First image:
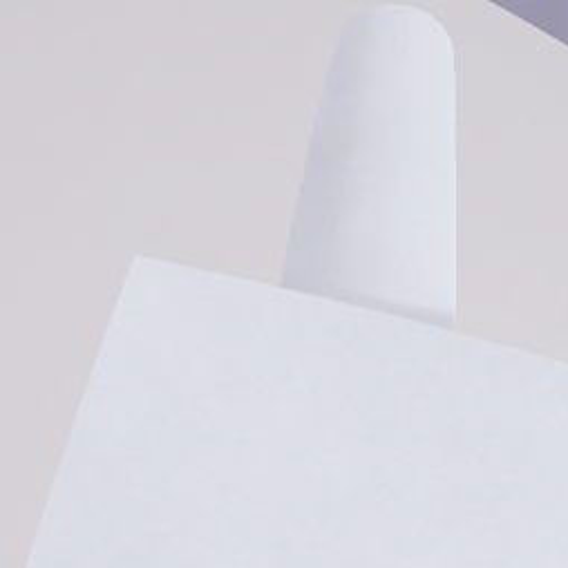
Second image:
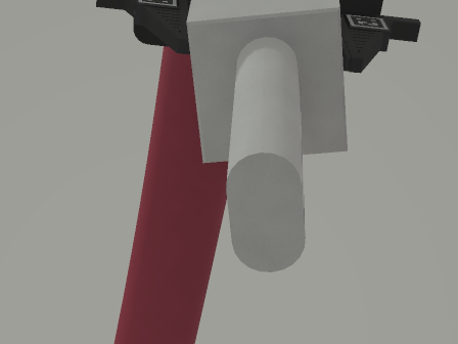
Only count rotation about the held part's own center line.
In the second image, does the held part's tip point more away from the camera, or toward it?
Toward
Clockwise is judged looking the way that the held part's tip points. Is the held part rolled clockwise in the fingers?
Yes
